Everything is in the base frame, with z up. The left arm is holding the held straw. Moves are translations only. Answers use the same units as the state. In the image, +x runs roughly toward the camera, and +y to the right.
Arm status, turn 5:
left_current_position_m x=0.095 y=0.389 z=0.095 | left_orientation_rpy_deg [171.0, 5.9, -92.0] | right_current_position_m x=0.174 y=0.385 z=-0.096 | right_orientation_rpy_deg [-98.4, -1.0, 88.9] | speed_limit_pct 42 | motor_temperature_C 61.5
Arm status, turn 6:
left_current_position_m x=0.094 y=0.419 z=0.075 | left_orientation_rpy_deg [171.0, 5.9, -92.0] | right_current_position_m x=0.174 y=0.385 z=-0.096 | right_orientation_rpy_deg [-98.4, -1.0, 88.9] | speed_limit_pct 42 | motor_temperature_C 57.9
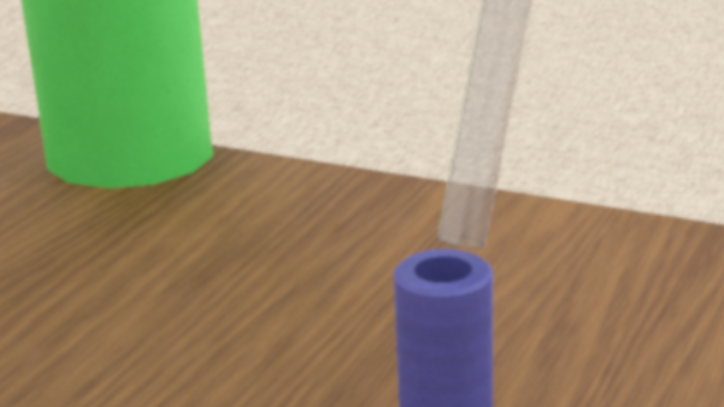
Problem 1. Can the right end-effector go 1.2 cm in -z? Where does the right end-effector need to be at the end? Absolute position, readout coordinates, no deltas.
x=0.174 y=0.385 z=-0.108
